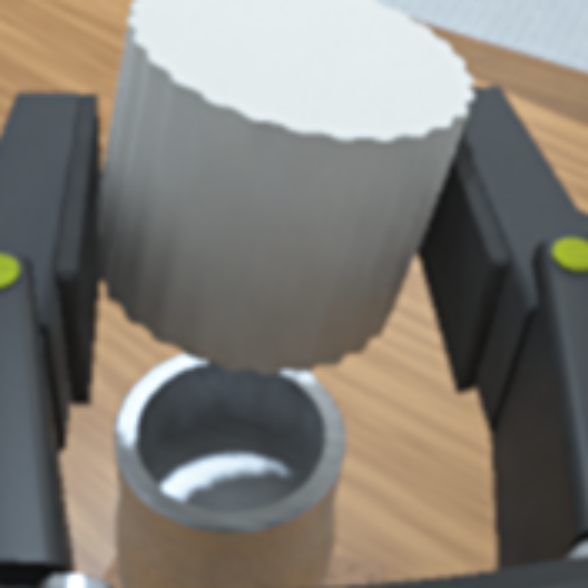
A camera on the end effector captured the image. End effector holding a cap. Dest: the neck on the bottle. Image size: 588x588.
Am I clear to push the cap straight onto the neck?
No. Tilt the cap's top 10 degrees to the left and 7 degrees nearer to the camera, pivoting on its lower end. Move the cap 1 mm to the left and 5 mm nearer to the camera. Then push it straight on.

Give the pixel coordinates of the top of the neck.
(230, 431)

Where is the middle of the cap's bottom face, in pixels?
(244, 263)

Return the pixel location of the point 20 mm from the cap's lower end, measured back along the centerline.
(280, 133)

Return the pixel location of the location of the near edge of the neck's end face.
(224, 526)

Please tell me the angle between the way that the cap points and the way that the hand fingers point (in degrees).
94

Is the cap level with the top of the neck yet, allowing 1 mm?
No

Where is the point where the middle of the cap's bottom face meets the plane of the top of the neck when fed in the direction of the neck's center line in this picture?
(237, 405)

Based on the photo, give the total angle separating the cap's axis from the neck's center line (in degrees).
12
